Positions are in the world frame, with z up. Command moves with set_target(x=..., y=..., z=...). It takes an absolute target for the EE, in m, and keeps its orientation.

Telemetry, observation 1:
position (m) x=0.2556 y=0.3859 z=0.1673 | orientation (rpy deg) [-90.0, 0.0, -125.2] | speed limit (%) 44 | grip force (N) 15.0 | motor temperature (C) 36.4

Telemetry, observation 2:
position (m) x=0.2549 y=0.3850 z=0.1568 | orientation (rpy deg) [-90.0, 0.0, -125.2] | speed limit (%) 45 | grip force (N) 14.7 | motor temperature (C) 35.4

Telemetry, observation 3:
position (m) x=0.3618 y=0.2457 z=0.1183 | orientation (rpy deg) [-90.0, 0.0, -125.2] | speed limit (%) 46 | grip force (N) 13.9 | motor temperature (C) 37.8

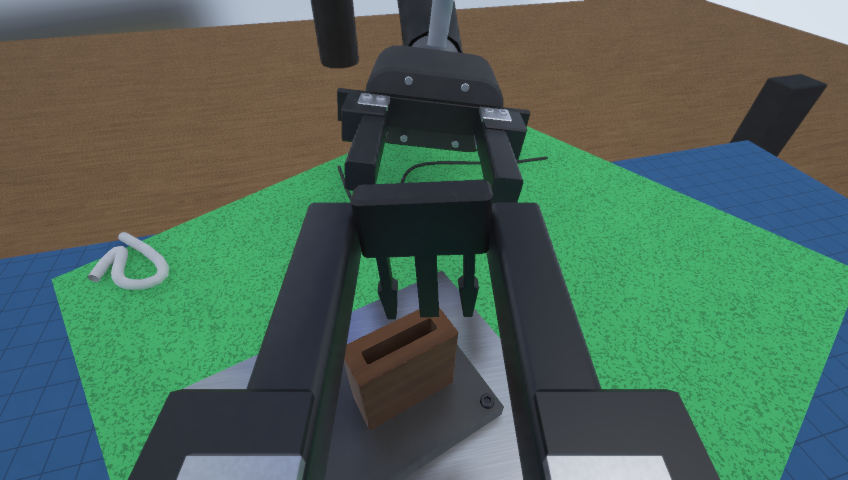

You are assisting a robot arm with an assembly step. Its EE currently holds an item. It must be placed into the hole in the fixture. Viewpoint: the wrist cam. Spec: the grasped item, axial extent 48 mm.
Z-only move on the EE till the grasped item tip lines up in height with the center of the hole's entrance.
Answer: set_target(x=0.3618, y=0.2457, z=0.0883)
